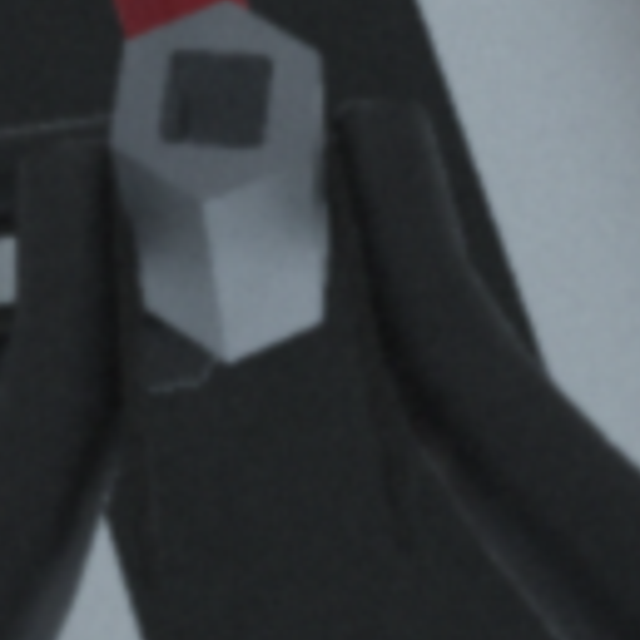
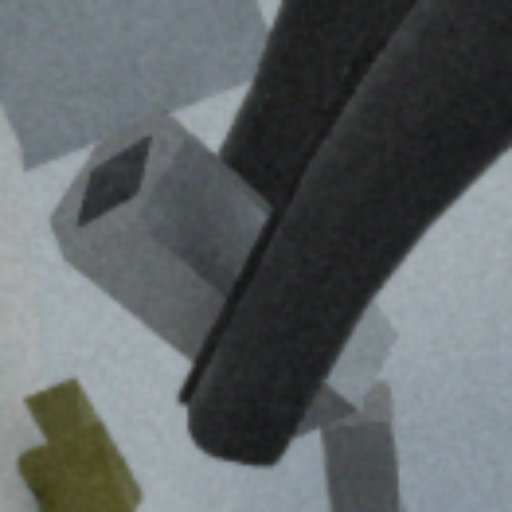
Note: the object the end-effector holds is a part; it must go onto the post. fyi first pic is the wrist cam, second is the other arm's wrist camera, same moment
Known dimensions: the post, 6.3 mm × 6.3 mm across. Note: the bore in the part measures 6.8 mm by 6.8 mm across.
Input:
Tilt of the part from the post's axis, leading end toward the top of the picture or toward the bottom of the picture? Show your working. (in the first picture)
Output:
Leading end at [238, 268]
20 mm back along its center line: [221, 142]
If it were straight, that would be at [304, 318]
The difference has a component of 168.9 px toward the top of the picture
At about 15.69 px/mm, that's 168.9 / 15.69 = 10.8 mm
Its back end leans asin(10.8 / 20) = 33° that way, so its leading end points toward the bottom of the picture
Answer: Down
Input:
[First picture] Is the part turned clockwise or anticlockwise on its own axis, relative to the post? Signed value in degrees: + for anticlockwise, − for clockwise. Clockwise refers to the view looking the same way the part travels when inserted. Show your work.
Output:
Across its leading end, its midline runs from [153, 261] to [324, 274]
Matched to the post, that would run from [153, 283] to [323, 253]
So it's rolled about 15° clockwise
Answer: -15
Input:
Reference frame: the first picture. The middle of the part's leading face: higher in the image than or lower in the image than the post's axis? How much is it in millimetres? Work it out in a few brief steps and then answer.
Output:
Leading end at [238, 268], post at [231, 279]
Gap along the axis ≈ 3.8 mm
Pushed straight on, it lands at [227, 260]
Its miss has a component of 19.6 px toward the top of the picture
Scale that way ≈ 13.61 px/mm
Offset = 19.6 / 13.61 = 1.4 mm
Answer: 1.4 mm higher
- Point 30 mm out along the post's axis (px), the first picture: [333, 360]
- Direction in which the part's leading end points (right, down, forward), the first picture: [0.07, 0.60, 0.80]
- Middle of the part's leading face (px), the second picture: [332, 368]
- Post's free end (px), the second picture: [354, 404]
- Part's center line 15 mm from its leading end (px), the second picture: [212, 265]
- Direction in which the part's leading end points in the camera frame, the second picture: [0.62, 0.59, 0.52]
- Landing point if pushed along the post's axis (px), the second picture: [337, 406]
